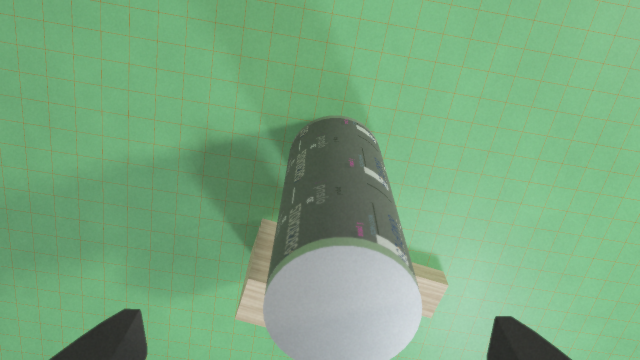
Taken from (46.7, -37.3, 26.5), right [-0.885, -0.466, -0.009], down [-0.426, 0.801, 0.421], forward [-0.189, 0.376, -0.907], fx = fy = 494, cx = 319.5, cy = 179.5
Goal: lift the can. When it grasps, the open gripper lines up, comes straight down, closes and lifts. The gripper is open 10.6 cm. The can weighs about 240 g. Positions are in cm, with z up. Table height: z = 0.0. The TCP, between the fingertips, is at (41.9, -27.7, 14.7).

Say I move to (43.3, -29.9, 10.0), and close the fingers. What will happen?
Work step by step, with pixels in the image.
Open fingertips: (169, 187) and (455, 193)
Their height above the table: 10.0 cm
Way in: clear.
The fingers overlap it by 3.4 cm from their tips.
They meet a corner or a slope.
That's too steep for friction to hold.
Answer: It slips out as the fingers close.

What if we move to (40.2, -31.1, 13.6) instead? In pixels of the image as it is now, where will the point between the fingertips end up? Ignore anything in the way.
(418, 252)

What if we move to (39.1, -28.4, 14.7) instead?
(406, 350)
